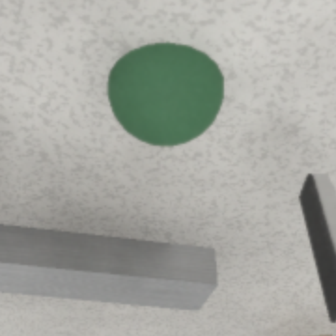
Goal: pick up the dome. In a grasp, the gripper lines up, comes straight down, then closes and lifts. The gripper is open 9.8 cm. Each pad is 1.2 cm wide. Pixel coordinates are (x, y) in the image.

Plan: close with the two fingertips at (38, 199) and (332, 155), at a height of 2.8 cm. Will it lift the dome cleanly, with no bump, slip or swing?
No.
